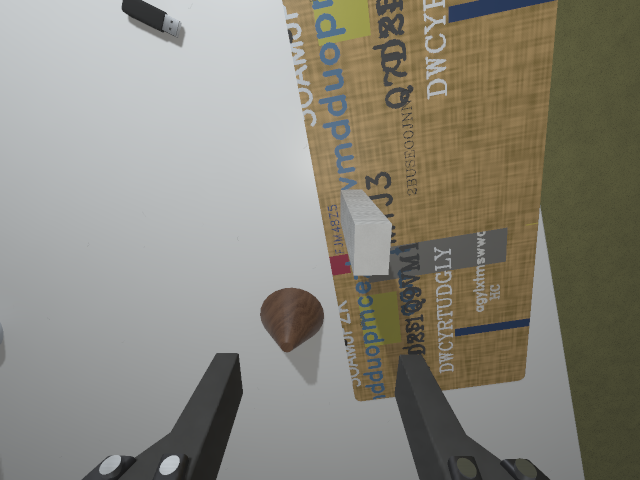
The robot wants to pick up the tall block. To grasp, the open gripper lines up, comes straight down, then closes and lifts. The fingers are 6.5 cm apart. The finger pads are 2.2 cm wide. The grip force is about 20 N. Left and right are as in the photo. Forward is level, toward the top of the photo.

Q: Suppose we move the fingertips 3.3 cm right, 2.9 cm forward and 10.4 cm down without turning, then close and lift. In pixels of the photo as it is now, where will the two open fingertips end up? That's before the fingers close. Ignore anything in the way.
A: [320, 232] and [408, 232]

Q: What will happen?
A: It's held firmly, and lifts cleanly.

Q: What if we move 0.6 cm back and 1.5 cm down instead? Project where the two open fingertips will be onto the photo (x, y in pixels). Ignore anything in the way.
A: [251, 358] and [387, 359]

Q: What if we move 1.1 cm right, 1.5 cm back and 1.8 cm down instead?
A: [276, 369] and [407, 370]

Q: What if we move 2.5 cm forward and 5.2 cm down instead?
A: [262, 267] and [376, 268]

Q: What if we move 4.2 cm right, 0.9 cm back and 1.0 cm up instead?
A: [342, 411] and [507, 413]

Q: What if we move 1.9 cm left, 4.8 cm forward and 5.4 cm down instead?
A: [225, 227] and [344, 228]

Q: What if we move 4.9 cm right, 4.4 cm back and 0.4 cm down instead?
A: [353, 437] and [487, 438]

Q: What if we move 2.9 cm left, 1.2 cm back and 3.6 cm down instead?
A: [208, 339] and [325, 340]

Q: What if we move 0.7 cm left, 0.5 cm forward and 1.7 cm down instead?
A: [234, 336] and [372, 337]
